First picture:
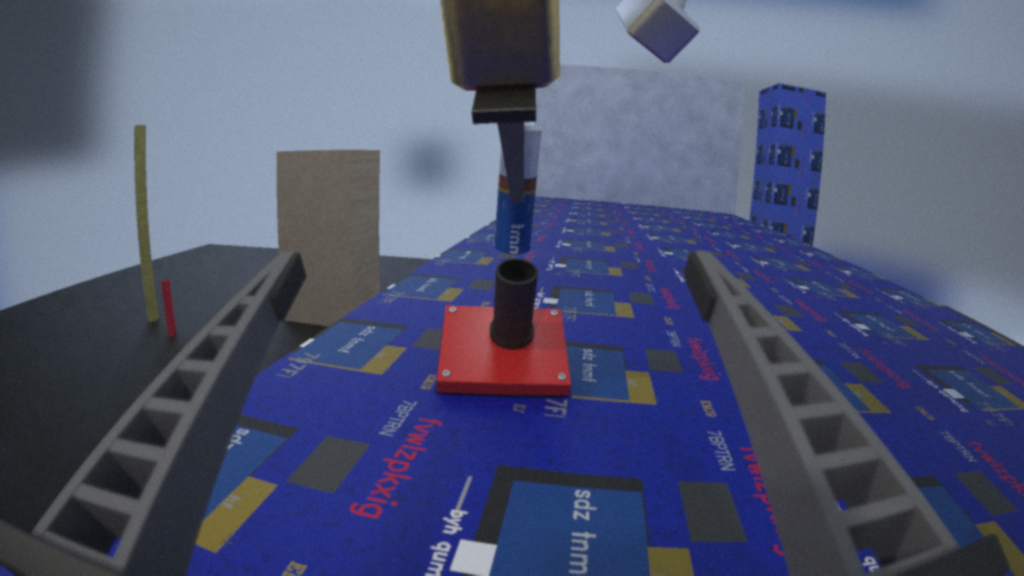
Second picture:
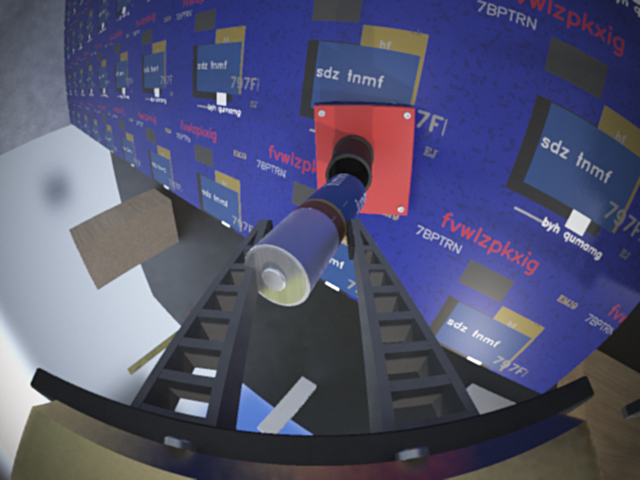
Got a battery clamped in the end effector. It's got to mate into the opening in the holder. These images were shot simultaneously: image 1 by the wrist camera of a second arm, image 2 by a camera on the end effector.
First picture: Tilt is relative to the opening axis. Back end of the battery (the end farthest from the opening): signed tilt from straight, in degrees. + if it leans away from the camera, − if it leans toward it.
12°
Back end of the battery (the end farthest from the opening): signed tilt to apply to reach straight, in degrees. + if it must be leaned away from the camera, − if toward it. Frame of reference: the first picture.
-12°
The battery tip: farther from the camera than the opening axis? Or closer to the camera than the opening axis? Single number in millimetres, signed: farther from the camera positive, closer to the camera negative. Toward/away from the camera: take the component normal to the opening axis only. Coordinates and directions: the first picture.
0.1
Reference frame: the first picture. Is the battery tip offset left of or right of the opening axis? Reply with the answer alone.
Left
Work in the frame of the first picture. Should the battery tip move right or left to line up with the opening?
Right
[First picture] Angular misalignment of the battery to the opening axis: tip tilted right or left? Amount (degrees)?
0 deg
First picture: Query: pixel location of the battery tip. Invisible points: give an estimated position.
(512, 247)
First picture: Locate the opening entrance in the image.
(517, 270)
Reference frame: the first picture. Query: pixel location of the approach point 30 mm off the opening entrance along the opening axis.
(520, 227)
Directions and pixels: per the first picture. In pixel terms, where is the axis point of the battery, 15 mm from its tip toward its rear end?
(514, 223)
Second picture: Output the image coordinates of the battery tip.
(345, 194)
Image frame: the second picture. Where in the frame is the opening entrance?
(348, 176)
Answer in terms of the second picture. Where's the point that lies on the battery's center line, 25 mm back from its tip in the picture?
(328, 214)
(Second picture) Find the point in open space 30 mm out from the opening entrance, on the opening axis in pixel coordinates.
(343, 197)
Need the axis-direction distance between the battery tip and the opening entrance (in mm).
16.0
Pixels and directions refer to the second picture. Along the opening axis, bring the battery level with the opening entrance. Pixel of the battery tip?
(347, 183)
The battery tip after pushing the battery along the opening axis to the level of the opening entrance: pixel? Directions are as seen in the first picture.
(510, 269)
